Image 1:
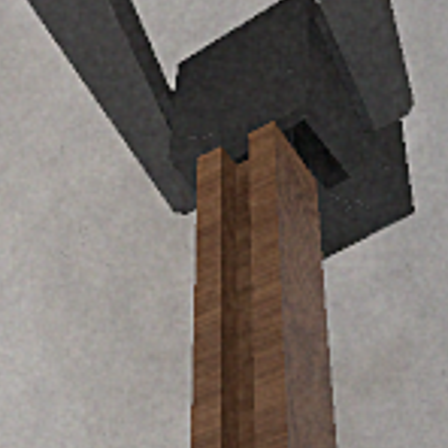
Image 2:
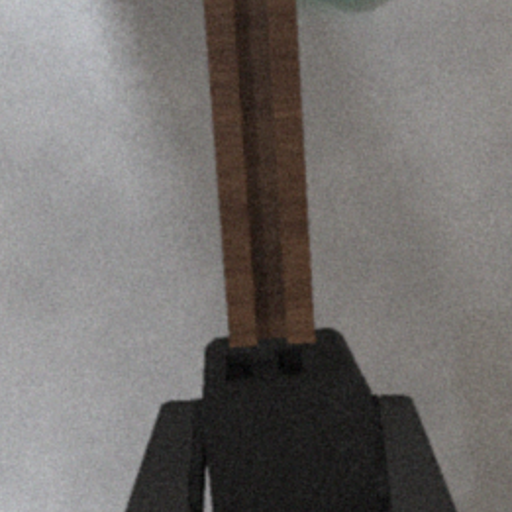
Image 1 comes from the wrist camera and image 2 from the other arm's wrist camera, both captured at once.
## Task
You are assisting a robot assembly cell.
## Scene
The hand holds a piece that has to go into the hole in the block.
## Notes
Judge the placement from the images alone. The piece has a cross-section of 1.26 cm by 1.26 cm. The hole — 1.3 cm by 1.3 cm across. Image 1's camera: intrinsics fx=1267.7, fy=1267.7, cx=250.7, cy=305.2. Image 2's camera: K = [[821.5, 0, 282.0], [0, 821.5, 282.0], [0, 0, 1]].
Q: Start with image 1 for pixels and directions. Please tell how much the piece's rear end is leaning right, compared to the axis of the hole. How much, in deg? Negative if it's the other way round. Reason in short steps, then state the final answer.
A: Tip at (257, 169)
50 mm back along its center line: (264, 437)
If it were straight, that would be at (256, 423)
The difference has a component of 8.2 px right
At about 8.52 px/mm, that's 8.2 / 8.52 = 1.0 mm
Its rear end leans asin(1.0 / 50) = 1° that way, so its tip points left
=> +1
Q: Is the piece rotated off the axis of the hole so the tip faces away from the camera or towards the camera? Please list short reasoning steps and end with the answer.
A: If it were straight, the piece would be seen about 36° from end-on
It's seen about 39° from end-on
Its rear end leans 39 - 36 = 3° away from the camera, so its tip points towards the camera
=> Towards
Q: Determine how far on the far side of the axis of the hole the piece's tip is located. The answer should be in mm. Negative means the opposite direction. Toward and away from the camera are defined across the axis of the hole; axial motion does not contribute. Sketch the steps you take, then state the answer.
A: Image 1: tip at (257, 169), hole at (292, 169)
Image 2: tip at (273, 334), hole at (264, 363)
Let g be the gap along the axis, d the offset away from image 1's camera, and s the offset to the right in image 1
s ≈ -5.2 mm
In image 1 it looks -0.1 mm out along the axis: 0.59 g + 0.81 d + 0.02 s = -0.1
In image 2 it looks 4.4 mm out along the axis: 0.95 g + 0.27 d + 0.17 s = 4.4
Solving: g = 7.0 mm, d = -5.1 mm
=> -5.1
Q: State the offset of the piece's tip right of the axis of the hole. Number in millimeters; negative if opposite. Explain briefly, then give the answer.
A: Tip at (257, 169), hole at (292, 169)
Gap along the axis ≈ 7.1 mm
Pushed straight in, it lands at (257, 141)
Its miss has a component of 34.2 px left
Scale that way ≈ 6.61 px/mm
Offset = 34.2 / 6.61 = 5.2 mm
=> -5.2
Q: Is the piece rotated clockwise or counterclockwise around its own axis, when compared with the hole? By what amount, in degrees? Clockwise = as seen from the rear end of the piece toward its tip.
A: Clockwise, 5 deg
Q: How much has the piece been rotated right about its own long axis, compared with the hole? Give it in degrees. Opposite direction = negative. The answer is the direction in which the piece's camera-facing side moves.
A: +5
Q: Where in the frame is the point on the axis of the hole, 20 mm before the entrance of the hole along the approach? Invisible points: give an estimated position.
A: (294, 252)
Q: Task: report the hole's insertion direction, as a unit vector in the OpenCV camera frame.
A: [0.01, -0.67, 0.74]
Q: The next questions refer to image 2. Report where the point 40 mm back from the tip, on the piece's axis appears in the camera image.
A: (255, 67)
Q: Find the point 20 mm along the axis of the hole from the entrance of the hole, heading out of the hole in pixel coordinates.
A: (255, 244)
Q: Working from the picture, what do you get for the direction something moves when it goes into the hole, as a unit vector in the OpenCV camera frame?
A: [0.07, 0.97, 0.23]
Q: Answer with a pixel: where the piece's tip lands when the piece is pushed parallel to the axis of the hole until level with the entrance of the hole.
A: (276, 377)
